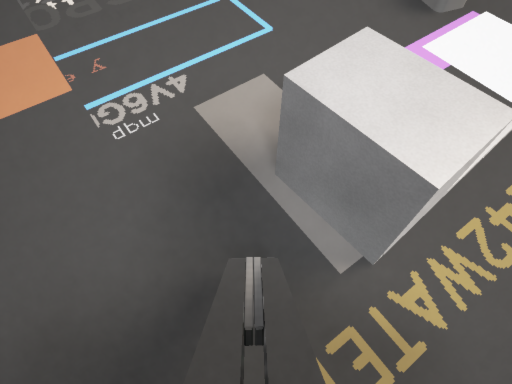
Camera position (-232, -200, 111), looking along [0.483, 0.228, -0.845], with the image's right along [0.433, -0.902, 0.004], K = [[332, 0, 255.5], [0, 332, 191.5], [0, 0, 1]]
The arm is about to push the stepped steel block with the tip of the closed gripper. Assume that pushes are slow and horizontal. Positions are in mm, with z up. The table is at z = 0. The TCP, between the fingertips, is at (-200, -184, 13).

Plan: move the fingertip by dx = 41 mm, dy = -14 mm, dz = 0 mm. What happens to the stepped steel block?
It slides along with almost no turn.

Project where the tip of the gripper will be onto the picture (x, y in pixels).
(338, 179)

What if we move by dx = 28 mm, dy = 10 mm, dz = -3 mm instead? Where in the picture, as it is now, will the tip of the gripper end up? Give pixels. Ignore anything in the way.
(263, 187)

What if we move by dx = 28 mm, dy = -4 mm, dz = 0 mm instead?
(298, 198)
